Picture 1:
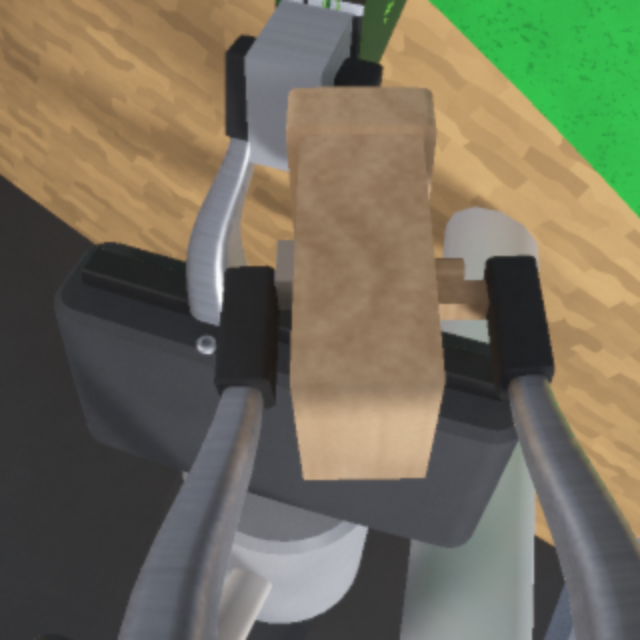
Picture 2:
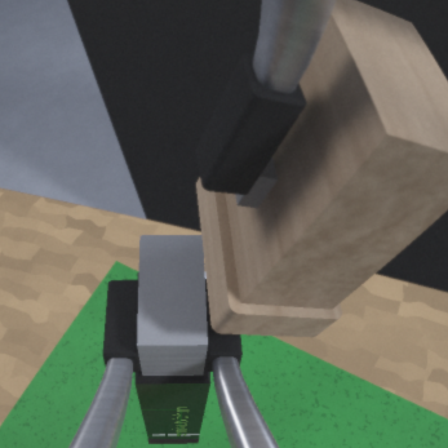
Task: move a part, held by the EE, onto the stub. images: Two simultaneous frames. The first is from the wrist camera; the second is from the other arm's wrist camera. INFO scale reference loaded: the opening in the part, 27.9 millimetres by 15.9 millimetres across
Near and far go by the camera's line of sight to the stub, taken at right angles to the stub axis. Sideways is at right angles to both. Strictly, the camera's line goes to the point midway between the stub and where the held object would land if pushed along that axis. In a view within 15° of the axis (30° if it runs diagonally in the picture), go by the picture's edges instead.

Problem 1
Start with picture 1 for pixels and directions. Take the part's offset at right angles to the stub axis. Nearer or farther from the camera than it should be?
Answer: nearer
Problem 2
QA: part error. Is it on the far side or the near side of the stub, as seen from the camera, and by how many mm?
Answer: Near side, 6.9 mm
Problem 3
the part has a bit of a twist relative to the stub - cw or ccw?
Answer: ccw
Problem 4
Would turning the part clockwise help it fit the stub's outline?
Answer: Yes.
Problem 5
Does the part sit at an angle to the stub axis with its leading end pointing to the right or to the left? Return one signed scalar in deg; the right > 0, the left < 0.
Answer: -16.0
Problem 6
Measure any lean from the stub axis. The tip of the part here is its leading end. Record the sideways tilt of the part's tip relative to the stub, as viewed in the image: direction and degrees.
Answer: Left, 16.0°
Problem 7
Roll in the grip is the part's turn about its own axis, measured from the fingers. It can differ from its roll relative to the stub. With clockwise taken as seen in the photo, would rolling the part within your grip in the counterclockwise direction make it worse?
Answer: No
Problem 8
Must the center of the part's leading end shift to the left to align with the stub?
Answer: Yes
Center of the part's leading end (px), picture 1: (359, 163)
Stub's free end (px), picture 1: (282, 121)
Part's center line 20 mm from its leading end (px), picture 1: (361, 258)
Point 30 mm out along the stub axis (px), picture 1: (219, 245)
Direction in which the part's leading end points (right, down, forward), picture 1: [-0.03, -0.79, 0.61]
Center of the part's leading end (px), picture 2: (255, 255)
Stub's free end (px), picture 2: (171, 287)
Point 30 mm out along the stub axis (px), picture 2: (171, 196)
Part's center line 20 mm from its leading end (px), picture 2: (303, 195)
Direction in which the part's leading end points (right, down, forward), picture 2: [-0.28, 0.48, 0.83]
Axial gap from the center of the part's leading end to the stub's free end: 8.1 mm
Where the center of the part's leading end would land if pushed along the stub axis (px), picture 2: (250, 275)
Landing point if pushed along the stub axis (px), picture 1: (372, 132)
